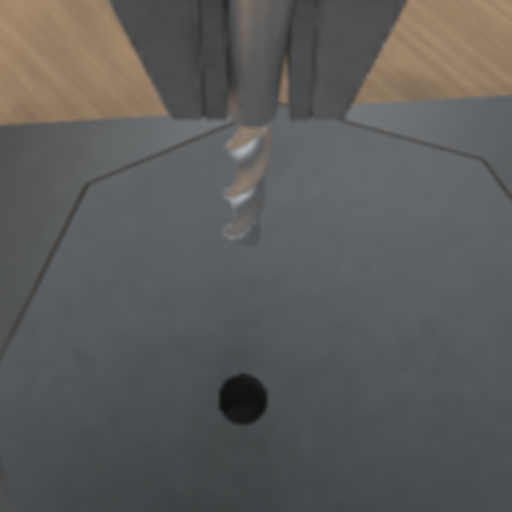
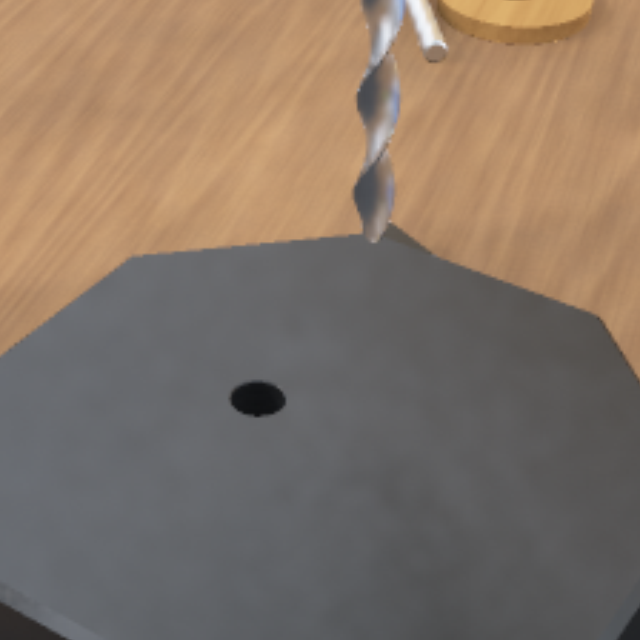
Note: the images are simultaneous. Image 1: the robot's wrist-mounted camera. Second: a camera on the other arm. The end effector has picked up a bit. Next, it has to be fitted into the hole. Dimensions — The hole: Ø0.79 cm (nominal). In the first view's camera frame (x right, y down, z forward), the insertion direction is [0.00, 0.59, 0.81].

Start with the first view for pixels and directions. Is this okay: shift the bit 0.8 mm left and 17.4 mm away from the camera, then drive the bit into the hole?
No. That move goes the wrong way. Tilt the bit's tail end 2° left and 5° away from the camera, pivoting on its leading end. Shift the bit 0.8 mm left and 17.4 mm towards the camera. Then guide it straight in.
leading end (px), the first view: [240, 235]
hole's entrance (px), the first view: [242, 398]
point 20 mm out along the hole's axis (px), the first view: [240, 359]
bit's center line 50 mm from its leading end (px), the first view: [255, 62]
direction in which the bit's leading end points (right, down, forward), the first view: [-0.05, 0.52, 0.85]
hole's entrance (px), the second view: [257, 398]
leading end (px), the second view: [372, 230]
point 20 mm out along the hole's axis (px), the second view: [261, 282]
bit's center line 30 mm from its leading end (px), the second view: [381, 31]
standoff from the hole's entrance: 22.8 mm
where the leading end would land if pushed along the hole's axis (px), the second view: [359, 362]
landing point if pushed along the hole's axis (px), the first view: [243, 292]

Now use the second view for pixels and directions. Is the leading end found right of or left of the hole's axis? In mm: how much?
right, 14.5 mm

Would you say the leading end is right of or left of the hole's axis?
right

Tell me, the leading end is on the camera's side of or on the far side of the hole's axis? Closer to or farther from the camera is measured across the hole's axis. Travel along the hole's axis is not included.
far side

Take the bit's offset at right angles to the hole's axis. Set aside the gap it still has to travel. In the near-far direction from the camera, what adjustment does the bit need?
Move it nearer the camera.
